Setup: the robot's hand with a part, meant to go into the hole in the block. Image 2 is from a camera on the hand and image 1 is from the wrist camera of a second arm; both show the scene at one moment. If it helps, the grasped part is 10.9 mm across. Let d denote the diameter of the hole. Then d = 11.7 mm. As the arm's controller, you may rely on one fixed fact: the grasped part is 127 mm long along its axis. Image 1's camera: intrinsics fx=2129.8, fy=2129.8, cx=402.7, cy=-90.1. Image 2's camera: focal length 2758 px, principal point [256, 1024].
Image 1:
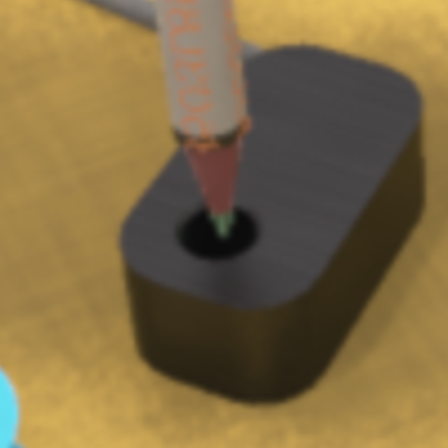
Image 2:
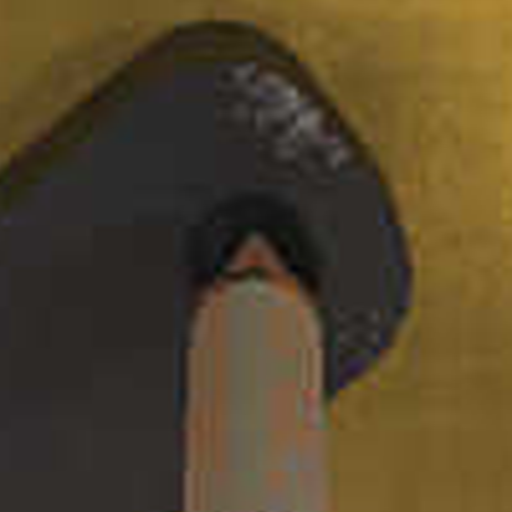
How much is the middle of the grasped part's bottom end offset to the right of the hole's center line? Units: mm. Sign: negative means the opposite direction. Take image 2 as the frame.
0
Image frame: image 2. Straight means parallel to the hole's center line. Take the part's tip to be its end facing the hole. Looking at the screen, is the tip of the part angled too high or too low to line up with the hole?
Too high
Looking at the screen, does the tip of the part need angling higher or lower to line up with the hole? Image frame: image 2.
Lower
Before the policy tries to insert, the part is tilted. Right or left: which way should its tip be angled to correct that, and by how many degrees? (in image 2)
Left, 2 degrees
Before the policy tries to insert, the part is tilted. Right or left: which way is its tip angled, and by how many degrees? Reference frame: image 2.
Right, 2 degrees
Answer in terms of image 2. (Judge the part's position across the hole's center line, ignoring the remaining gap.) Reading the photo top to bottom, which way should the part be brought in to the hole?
Toward the bottom
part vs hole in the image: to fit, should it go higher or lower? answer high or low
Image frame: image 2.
low
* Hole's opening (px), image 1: [218, 228]
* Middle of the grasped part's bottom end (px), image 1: [224, 233]
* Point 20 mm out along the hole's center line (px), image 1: [208, 132]
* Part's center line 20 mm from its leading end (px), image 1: [210, 122]
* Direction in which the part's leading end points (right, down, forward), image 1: [0.06, 0.87, 0.48]
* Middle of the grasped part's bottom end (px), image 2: [256, 239]
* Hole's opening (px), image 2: [252, 267]
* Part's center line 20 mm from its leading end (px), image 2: [256, 334]
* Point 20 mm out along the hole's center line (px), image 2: [260, 327]
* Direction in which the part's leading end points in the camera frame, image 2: [0.00, -0.63, 0.78]
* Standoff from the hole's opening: 2 mm
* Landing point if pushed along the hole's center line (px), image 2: [255, 233]
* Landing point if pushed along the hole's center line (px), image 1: [225, 242]
